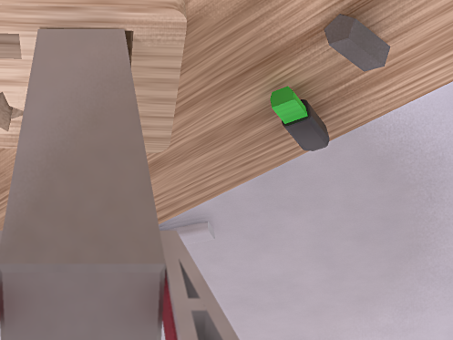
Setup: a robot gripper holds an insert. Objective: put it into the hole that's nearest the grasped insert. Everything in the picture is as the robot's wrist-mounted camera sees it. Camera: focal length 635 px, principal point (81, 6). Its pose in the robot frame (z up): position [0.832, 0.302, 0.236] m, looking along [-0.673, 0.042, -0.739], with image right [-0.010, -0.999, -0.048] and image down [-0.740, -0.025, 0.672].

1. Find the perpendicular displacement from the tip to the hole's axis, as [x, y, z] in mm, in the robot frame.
[-3.4, -3.5, 0.0]

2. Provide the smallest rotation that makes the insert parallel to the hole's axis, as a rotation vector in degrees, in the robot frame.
[-3, -23, 0]

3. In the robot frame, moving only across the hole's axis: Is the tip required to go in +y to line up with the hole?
No

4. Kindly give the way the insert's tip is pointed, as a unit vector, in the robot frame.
[-0.39, 0.05, -0.92]

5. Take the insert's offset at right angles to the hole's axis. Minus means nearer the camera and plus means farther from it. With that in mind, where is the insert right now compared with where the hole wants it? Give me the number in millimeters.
-3 mm

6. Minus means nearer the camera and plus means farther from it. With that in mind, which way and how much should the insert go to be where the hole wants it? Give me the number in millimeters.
+3 mm

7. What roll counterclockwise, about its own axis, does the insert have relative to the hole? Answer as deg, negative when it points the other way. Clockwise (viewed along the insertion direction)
0

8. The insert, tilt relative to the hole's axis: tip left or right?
Left

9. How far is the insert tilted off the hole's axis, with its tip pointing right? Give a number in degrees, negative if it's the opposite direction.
-2

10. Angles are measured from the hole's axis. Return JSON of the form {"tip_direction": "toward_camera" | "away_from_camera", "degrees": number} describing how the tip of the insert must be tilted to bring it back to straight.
{"tip_direction": "toward_camera", "degrees": 23}

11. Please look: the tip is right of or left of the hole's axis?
Left

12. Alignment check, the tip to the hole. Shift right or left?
Right

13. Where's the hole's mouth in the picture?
(90, 48)

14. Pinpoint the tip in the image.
(81, 52)

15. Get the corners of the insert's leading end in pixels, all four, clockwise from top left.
(41, 30), (121, 30), (120, 74), (42, 74)

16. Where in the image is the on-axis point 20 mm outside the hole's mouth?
(88, 84)

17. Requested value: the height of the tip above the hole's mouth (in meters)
0.006 m

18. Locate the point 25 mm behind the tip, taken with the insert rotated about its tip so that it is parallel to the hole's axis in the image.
(78, 99)

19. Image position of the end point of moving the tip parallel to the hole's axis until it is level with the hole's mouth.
(81, 42)

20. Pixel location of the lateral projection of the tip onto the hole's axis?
(89, 58)
